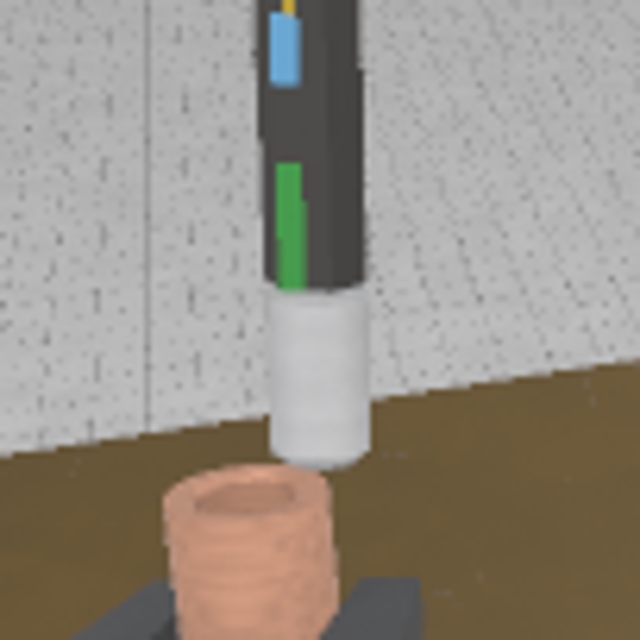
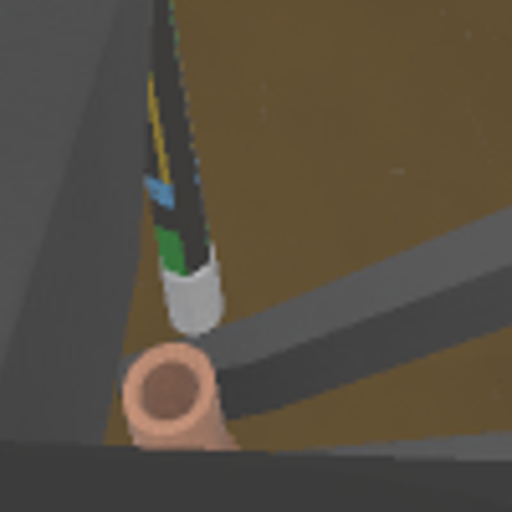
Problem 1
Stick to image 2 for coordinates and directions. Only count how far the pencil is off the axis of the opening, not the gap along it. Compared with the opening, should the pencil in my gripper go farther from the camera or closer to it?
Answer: It should go closer to the camera.
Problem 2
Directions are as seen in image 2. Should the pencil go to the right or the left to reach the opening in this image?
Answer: The left
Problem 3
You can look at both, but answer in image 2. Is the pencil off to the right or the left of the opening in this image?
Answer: The right
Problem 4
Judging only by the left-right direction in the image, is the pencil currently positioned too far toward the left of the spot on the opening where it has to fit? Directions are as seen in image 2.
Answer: No
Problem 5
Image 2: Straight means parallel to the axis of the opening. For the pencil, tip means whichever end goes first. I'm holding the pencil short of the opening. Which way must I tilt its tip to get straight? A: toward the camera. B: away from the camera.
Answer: B
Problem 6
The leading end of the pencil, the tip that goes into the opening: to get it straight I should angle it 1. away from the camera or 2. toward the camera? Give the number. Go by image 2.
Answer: 1
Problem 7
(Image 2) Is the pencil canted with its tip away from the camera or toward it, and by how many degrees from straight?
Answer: Tip toward the camera, 3.8°
